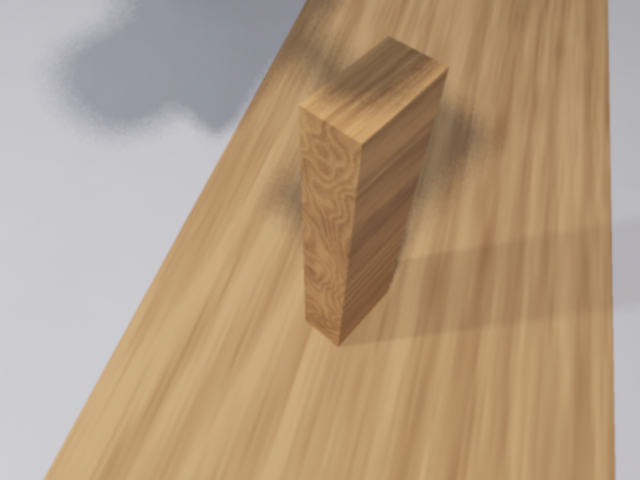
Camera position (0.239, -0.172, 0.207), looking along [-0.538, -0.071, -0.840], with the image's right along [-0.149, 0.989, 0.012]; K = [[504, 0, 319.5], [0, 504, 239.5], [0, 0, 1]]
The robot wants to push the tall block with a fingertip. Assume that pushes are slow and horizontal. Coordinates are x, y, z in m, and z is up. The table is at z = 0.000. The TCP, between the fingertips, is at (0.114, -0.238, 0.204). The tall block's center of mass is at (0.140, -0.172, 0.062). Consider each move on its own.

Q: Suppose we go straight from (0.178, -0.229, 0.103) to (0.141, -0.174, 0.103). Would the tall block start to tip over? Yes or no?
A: Yes

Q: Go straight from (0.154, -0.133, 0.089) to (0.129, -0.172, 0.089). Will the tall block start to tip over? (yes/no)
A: yes
